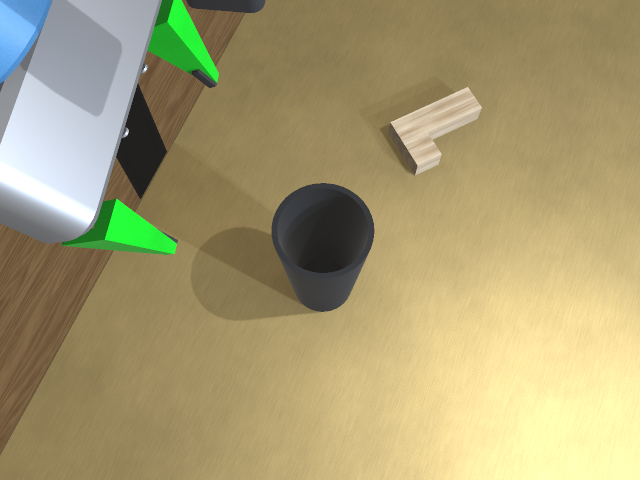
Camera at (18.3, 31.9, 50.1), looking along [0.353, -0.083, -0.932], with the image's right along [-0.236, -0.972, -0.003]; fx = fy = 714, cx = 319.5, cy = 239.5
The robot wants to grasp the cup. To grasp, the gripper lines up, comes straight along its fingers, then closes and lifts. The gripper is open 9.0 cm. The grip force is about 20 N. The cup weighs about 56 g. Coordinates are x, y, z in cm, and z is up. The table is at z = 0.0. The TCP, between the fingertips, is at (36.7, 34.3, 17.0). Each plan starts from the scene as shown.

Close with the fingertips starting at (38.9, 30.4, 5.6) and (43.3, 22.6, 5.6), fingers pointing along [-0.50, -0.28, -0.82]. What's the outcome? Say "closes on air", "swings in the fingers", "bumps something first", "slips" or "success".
closes on air

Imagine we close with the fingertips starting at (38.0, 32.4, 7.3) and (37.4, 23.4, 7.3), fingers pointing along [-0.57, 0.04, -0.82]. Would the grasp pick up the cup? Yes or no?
No

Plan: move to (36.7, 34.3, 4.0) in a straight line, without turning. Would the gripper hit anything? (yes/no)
no

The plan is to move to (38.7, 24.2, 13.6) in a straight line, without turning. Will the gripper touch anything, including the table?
No
